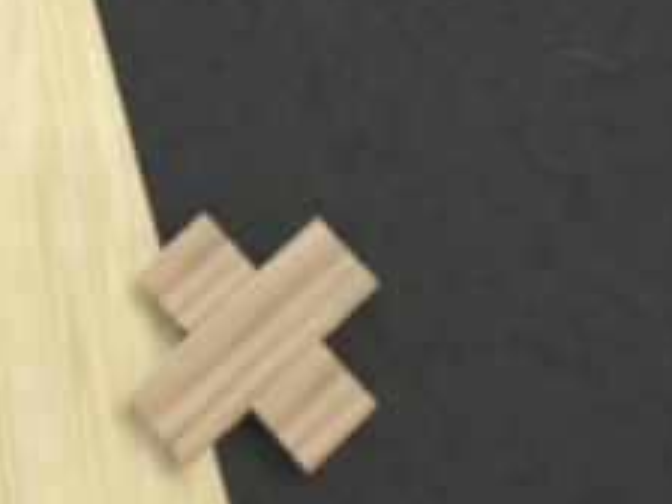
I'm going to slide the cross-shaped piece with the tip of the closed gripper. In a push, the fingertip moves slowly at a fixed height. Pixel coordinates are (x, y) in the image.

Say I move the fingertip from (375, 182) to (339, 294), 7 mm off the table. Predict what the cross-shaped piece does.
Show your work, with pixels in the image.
In the image, it goes mostly down.
The center of mass is at (255, 338).
The push's line passes right of the center of mass.
Pushing down, right of the center of mass, turns it clockwise.
Answer: It slides, and turns clockwise by about 10° (seen from above).
